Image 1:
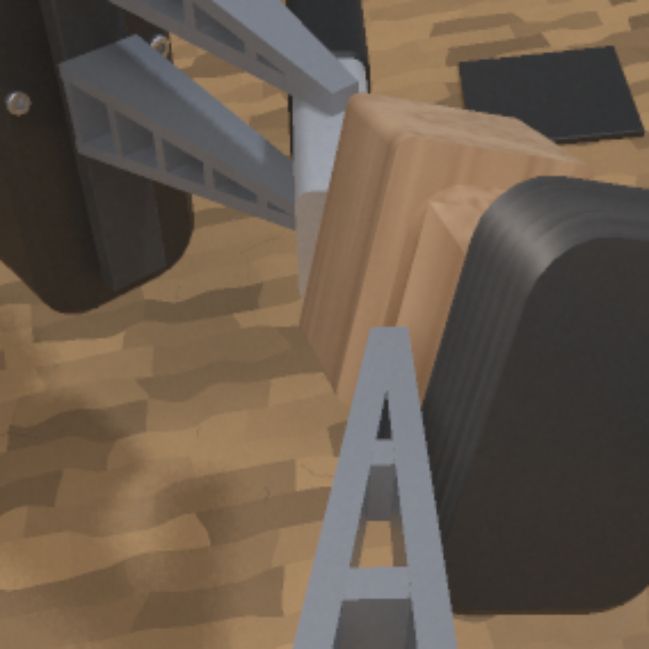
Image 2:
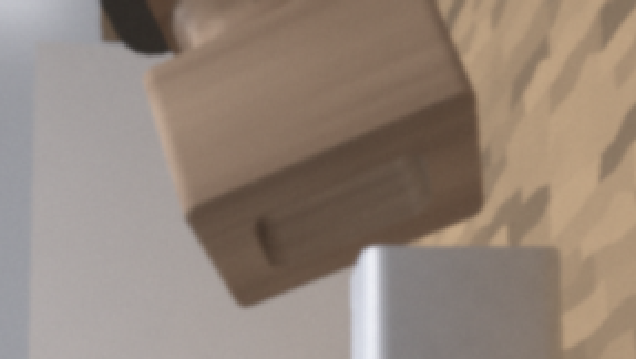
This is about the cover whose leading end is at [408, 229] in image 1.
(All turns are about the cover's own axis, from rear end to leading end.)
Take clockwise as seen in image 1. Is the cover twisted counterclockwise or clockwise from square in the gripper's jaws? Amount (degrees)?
12° clockwise
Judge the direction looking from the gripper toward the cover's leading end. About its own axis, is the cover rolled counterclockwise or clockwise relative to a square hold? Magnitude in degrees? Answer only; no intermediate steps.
12° clockwise
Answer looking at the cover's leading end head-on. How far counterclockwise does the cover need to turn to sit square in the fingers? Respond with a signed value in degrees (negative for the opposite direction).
-12
